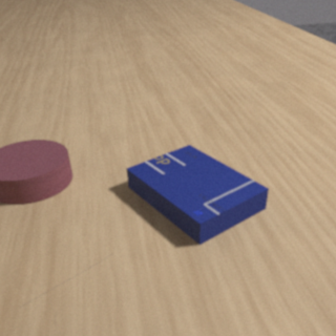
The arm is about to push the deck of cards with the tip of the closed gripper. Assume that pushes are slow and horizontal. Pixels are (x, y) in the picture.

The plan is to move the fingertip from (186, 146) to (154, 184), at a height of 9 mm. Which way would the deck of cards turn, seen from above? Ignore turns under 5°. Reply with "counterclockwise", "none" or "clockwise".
counterclockwise
